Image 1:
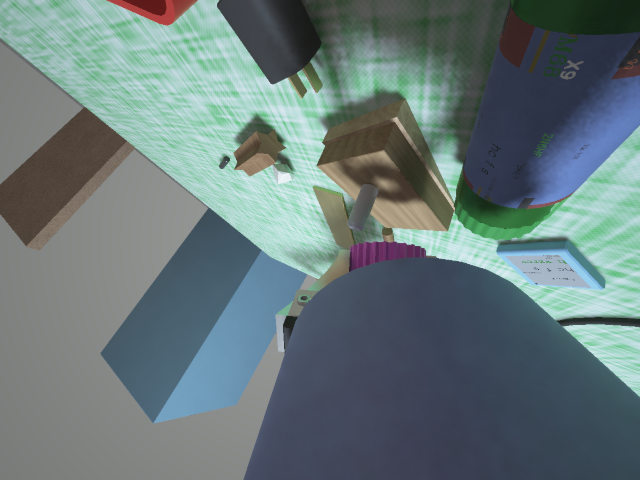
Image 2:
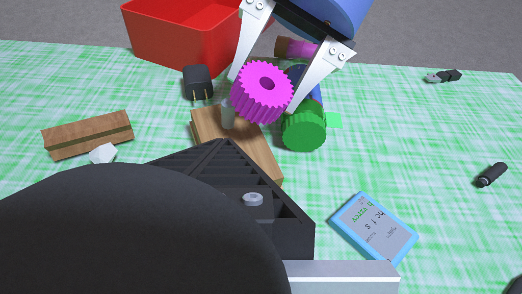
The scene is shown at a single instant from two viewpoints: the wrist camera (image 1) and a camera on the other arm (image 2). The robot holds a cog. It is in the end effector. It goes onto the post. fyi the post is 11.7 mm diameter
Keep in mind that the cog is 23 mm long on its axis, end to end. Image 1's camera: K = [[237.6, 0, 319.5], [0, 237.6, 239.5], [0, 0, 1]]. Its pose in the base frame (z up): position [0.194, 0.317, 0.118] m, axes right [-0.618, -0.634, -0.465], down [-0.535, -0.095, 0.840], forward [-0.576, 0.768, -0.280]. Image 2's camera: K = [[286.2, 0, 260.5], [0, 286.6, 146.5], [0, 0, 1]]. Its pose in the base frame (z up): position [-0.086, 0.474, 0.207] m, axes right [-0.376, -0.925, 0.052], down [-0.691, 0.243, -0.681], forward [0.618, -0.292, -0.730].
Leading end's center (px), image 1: [386, 250]
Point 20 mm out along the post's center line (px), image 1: [343, 257]
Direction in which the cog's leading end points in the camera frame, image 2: [-0.37, 0.46, 0.81]
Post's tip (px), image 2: [228, 101]
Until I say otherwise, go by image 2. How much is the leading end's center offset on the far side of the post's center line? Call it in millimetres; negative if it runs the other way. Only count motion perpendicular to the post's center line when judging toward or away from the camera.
-5
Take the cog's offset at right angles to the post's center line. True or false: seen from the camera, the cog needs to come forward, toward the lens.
False
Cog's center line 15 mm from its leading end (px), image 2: [263, 89]
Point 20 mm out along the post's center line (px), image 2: [228, 82]
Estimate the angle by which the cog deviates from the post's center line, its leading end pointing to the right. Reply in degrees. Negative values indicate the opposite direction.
-16
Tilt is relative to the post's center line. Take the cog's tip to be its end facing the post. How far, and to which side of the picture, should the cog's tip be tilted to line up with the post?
16° to the right
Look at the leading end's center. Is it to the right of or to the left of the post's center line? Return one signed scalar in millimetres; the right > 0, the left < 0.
+23
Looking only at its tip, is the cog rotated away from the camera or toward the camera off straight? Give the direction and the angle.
Away from the camera, 6°
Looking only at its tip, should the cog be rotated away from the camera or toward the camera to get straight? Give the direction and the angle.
Toward the camera, 6°
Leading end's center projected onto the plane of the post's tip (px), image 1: [389, 239]
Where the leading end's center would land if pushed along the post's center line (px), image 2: [255, 107]
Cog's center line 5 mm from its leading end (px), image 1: [386, 258]
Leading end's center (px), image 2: [256, 101]
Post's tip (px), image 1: [354, 228]
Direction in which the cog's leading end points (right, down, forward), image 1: [0.09, -0.97, 0.24]
